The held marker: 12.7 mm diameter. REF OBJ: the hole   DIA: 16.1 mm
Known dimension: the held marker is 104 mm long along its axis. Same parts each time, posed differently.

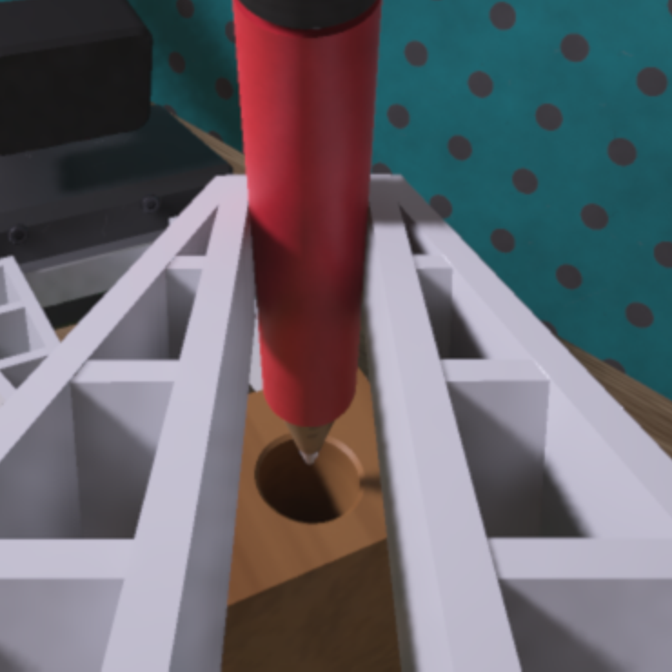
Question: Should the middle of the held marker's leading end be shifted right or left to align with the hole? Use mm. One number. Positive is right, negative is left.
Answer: 0.4
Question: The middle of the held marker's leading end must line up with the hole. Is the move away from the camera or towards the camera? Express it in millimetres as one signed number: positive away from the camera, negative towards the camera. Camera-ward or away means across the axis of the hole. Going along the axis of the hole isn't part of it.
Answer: 1.8
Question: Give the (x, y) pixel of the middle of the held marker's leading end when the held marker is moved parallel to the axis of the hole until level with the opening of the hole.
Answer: (305, 485)
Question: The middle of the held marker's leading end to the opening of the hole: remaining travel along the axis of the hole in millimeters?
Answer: 6.1 mm

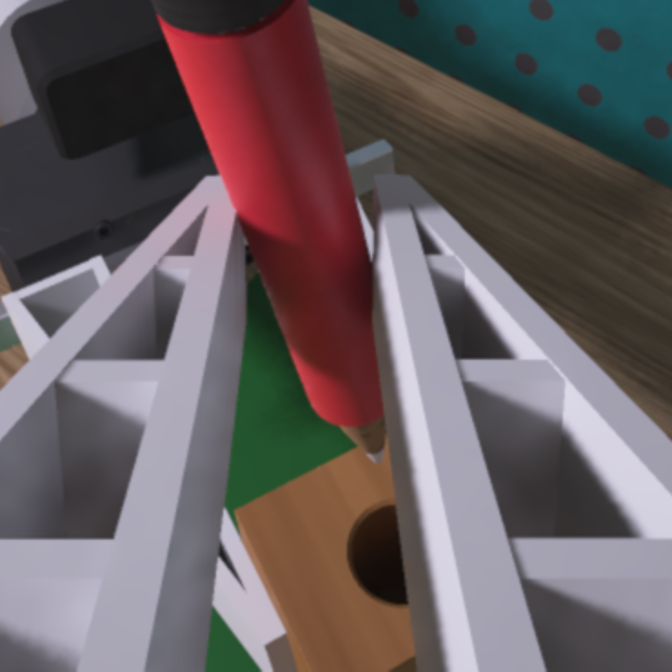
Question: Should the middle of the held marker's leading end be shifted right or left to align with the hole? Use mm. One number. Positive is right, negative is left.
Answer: 4.3
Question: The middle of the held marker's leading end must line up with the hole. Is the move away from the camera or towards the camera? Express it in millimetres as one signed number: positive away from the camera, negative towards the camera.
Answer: -6.2
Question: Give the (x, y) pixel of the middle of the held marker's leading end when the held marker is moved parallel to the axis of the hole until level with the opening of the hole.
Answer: (376, 511)
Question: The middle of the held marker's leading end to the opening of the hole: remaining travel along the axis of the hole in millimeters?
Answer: 20.2 mm

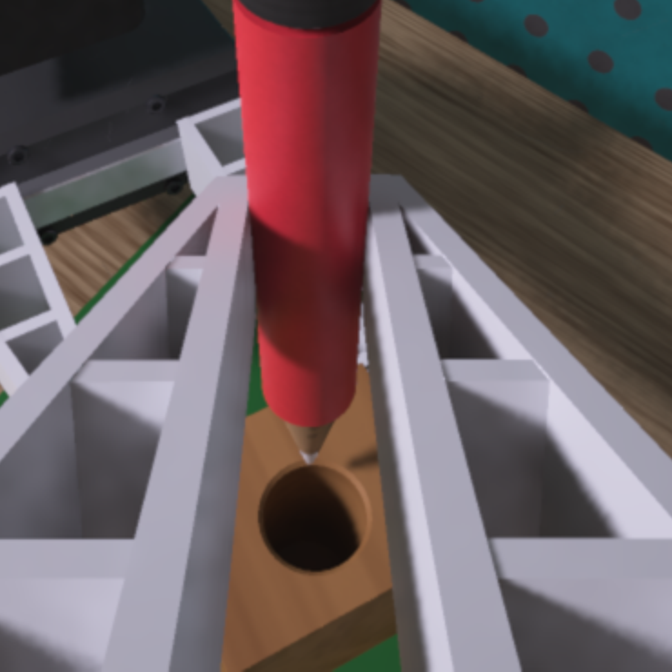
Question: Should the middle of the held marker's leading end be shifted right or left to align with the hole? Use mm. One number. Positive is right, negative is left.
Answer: 1.7
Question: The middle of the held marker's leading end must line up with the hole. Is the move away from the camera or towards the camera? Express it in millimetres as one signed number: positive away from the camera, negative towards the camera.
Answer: -6.3
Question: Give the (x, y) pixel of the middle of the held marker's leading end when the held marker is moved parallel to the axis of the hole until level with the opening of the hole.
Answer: (308, 473)
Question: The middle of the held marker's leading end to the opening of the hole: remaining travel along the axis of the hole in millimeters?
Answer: 6.1 mm

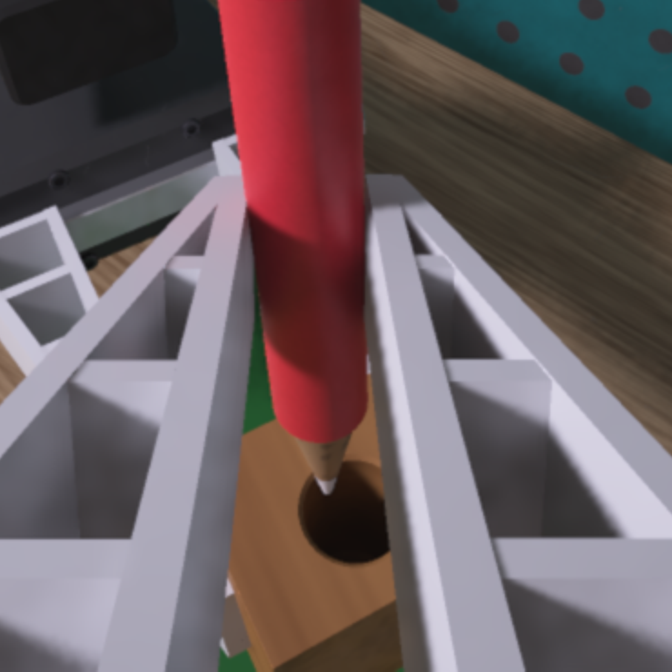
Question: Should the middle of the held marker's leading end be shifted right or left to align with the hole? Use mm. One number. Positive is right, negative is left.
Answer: 4.2
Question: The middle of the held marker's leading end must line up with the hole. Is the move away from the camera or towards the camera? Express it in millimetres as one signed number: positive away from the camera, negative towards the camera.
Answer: 0.0
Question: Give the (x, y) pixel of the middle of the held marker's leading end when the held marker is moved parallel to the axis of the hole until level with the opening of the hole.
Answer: (327, 507)
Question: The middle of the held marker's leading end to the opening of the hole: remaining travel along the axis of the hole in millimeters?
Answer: 7.2 mm
